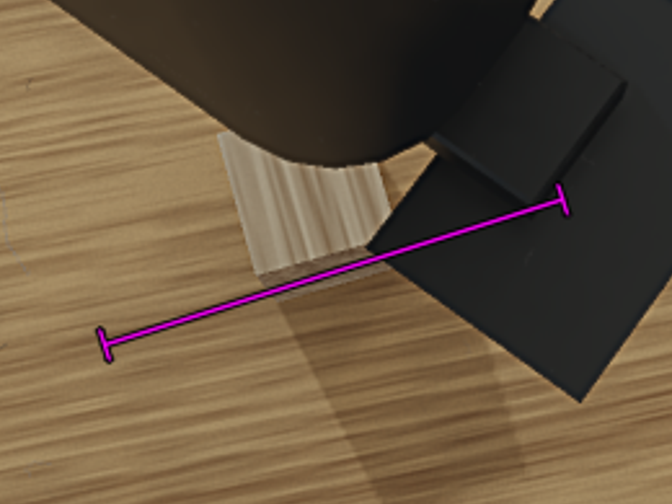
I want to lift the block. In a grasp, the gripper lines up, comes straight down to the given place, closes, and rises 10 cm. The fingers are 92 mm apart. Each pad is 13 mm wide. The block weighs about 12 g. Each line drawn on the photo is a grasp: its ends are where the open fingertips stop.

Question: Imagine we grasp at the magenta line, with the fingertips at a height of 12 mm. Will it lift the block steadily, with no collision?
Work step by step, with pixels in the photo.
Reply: Open fingertips: (104, 344) and (562, 199)
Way in: clear.
The fingers overlap it by 14 mm from their tips.
Width at the pads: 26 mm
Once gripped, the pads press on it head-on.
Weight: about 12 g
Center of mass: (315, 202), 12 mm horizontally from the middle of where it's gripped
The pads can hold that.
Answer: Yes.
